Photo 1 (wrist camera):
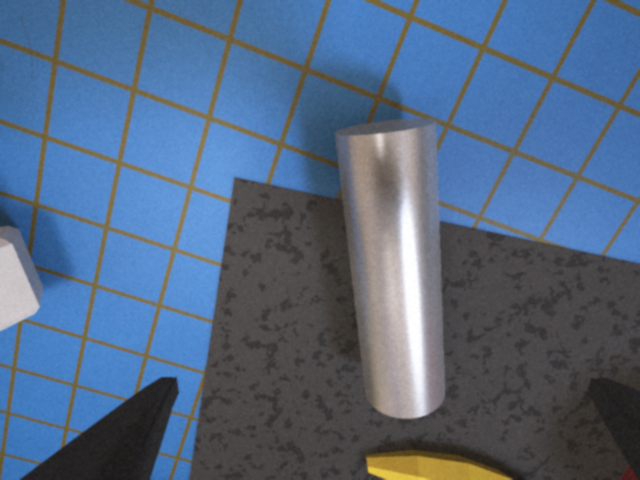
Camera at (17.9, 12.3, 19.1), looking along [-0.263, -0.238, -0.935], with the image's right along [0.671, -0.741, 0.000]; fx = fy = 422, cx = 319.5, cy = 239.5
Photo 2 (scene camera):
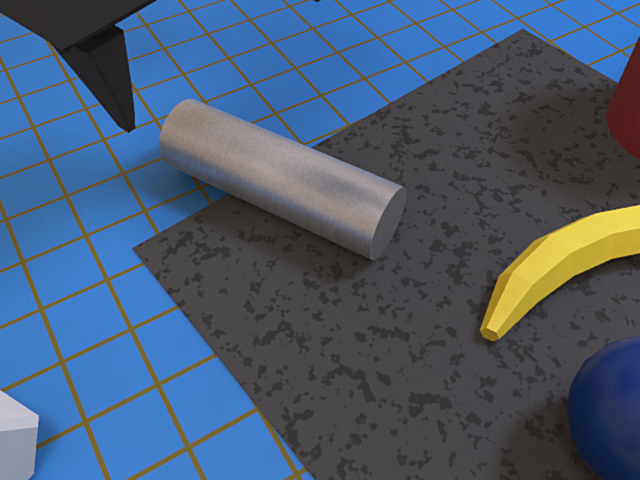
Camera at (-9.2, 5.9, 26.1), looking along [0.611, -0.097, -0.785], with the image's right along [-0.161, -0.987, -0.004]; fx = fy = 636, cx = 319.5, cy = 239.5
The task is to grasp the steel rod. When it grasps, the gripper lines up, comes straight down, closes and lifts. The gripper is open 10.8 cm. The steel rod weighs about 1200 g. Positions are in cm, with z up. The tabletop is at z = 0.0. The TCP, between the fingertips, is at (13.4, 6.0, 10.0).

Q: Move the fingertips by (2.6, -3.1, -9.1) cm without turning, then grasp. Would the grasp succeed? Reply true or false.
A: true
